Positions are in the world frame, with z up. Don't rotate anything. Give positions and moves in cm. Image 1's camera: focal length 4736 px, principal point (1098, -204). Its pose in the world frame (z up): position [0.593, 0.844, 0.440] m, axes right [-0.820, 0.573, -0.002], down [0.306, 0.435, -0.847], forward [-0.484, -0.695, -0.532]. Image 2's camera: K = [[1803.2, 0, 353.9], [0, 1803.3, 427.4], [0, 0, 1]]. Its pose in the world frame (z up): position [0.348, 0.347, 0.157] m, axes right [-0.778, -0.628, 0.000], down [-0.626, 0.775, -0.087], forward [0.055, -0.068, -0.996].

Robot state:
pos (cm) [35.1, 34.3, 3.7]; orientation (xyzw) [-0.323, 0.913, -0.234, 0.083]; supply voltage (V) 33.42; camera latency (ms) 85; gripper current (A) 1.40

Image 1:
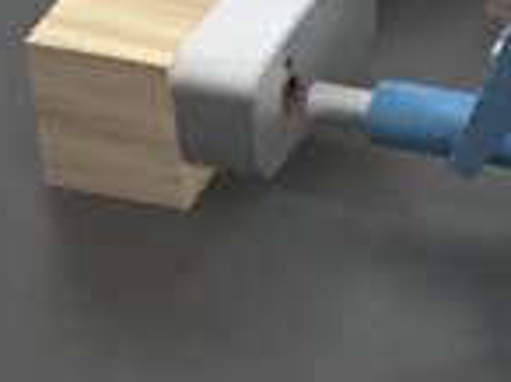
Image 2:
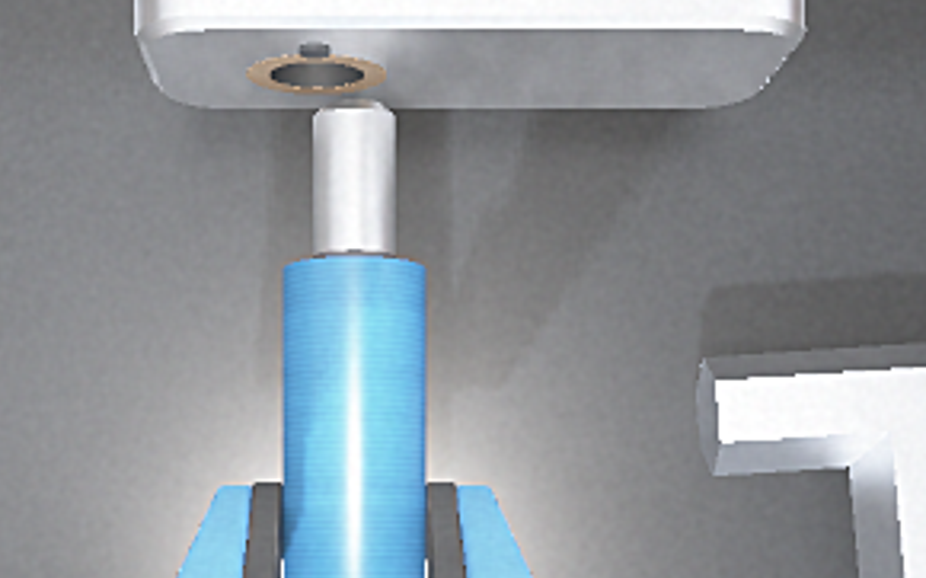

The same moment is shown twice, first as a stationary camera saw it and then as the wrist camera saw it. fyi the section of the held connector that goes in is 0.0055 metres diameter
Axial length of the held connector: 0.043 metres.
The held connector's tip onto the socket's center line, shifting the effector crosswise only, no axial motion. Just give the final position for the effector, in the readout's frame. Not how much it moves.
[35.3, 34.5, 3.9]
